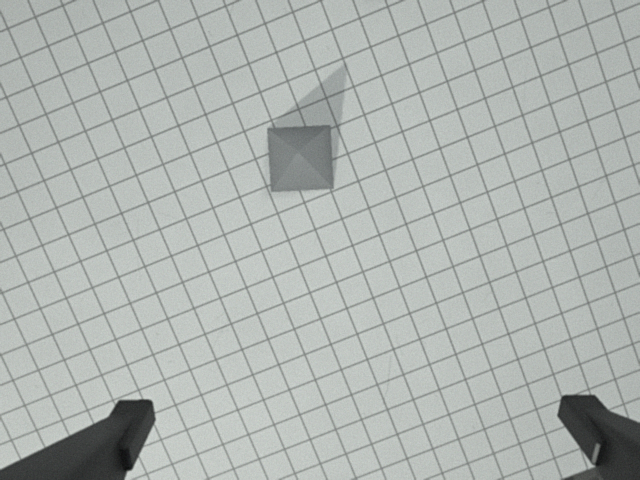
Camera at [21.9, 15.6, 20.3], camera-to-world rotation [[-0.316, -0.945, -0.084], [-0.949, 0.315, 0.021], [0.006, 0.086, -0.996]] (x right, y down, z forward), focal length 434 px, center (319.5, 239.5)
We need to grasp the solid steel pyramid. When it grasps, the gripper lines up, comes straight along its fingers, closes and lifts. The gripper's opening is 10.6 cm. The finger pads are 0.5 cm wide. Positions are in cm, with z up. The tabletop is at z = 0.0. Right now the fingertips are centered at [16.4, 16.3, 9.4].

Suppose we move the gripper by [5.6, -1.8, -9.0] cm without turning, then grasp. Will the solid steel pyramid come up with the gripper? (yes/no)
no

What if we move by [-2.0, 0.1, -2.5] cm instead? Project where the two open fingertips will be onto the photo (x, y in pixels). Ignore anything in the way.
[202, 431] and [528, 428]

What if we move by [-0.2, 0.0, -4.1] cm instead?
[200, 361] and [496, 358]

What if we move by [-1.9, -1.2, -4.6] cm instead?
[249, 386] and [534, 383]

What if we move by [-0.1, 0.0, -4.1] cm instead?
[199, 357] and [495, 354]

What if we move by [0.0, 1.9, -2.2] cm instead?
[123, 395] and [460, 391]
